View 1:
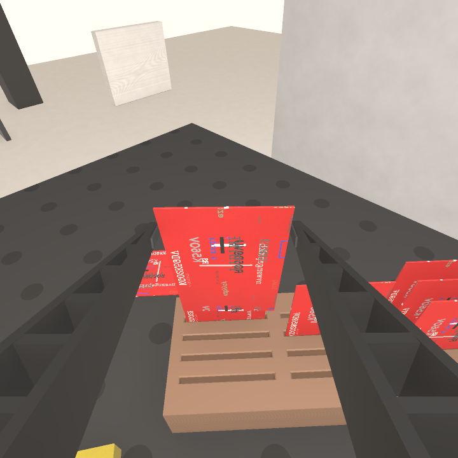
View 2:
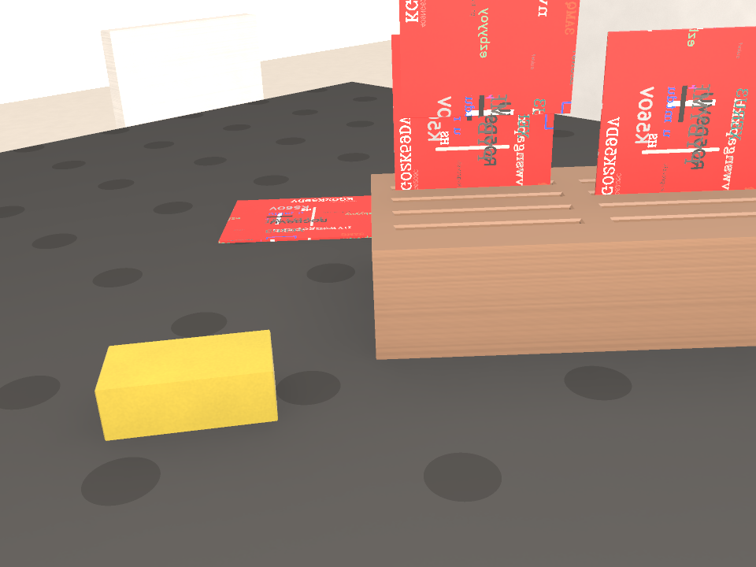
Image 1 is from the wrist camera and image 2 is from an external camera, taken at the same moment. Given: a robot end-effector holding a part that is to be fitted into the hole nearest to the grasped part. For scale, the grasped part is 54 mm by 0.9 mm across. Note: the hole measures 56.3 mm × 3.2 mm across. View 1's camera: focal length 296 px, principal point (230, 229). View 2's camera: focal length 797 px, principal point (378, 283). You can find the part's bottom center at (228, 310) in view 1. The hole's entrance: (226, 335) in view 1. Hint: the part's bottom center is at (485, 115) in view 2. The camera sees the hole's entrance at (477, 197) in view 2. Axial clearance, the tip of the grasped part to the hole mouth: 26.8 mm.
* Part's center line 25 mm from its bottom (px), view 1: (227, 289)
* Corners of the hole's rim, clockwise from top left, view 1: (183, 335), (268, 331), (269, 336), (182, 339)
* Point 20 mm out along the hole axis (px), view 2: (478, 138)
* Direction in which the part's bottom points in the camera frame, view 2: [0.04, 0.87, 0.50]
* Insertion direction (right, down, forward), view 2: [0.03, 0.91, 0.41]
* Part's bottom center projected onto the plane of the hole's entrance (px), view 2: (483, 195)
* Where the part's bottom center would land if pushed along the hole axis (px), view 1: (229, 332)
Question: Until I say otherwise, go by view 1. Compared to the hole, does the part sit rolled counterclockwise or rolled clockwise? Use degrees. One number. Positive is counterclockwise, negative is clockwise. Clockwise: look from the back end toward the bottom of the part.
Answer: -2
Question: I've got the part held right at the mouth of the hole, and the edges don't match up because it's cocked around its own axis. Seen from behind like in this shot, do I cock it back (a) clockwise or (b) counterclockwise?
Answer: b
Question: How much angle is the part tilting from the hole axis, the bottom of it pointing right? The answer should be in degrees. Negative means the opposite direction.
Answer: 0
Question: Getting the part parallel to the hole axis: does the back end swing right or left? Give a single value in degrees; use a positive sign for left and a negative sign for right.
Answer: 0
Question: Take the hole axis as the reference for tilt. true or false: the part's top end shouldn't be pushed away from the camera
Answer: false
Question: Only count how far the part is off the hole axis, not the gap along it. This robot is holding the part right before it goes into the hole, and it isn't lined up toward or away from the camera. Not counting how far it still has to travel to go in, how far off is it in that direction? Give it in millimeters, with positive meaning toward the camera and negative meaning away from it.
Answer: -1.9 mm
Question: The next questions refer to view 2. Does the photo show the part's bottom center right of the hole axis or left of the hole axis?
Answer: Right
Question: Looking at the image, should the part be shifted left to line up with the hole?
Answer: Yes
